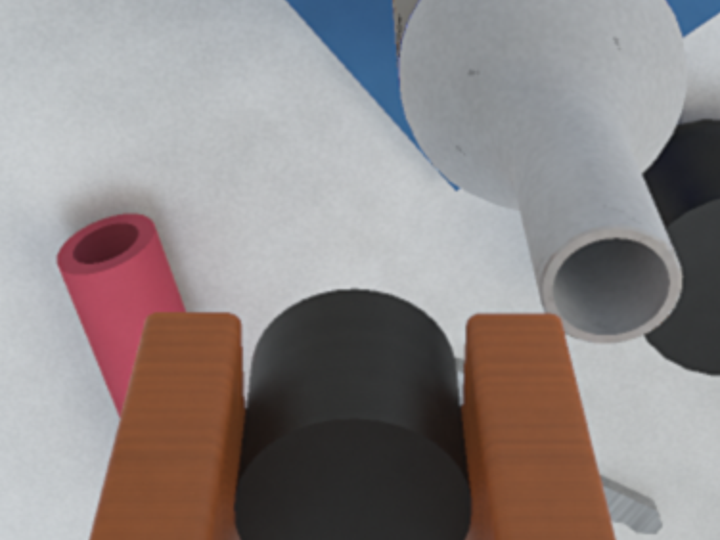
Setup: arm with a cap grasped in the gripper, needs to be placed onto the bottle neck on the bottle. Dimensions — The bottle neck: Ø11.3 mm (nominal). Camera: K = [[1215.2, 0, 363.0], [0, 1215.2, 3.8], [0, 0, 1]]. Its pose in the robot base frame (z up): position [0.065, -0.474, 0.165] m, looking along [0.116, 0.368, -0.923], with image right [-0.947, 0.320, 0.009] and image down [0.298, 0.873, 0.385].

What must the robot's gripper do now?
Move the cap 21 mm right and 2 mm to the near side. Then push it straight on.
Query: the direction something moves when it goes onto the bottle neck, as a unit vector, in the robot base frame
[0.00, 0.00, -1.00]
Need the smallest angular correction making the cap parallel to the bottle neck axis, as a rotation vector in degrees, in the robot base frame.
[0, 0, 0]
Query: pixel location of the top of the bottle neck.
(611, 287)
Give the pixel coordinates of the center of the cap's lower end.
(353, 371)
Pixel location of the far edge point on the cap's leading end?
(370, 450)
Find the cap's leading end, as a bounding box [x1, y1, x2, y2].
[251, 286, 456, 452]
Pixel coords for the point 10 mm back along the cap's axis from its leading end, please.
(353, 465)
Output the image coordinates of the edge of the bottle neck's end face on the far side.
(617, 344)
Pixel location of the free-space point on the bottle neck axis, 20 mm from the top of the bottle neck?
(672, 475)
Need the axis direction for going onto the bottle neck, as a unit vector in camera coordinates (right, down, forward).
[-0.01, -0.39, 0.92]
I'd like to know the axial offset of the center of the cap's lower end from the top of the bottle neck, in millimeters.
3 mm
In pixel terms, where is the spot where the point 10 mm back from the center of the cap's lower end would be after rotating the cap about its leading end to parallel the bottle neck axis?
(353, 465)
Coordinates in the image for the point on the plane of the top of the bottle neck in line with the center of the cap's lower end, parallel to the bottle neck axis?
(353, 346)
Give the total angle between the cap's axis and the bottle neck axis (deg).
0.3 degrees
